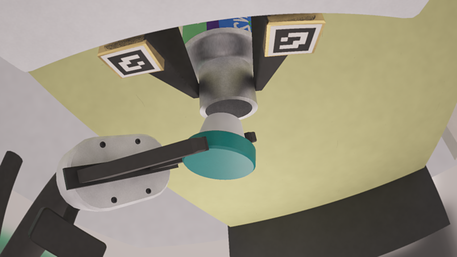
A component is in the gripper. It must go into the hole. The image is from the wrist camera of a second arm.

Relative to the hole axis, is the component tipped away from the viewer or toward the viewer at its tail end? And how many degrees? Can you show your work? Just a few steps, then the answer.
If it were straight, the component would be seen about 68° from end-on
It's seen about 54° from end-on
Its tail end leans 68 - 54 = 14° toward the viewer, so its leading end points away from the viewer
Answer: Toward, 14°
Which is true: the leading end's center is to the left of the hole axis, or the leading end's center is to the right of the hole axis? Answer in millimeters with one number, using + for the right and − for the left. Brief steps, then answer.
Leading end at [222, 124], hole at [228, 110]
Gap along the axis ≈ 8.2 mm
Pushed straight in, it lands at [221, 111]
Its miss has a component of 7.1 px to the left
Scale that way ≈ 1.75 px/mm
Offset = 7.1 / 1.75 = 4.1 mm
Answer: -4.1
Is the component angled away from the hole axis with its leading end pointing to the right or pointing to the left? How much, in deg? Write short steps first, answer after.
Leading end at [222, 124]
20 mm back along its center line: [219, 155]
If it were straight, that would be at [225, 159]
The difference has a component of 5.7 px to the left
At about 1.92 px/mm, that's 5.7 / 1.92 = 3.0 mm
Its tail end leans asin(3.0 / 20) = 9° that way, so its leading end points to the right
Answer: Right, 9°
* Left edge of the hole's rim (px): [205, 112]
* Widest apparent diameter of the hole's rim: 47 px
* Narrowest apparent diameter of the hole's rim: 20 px
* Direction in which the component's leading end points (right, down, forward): [0.08, -0.82, 0.56]
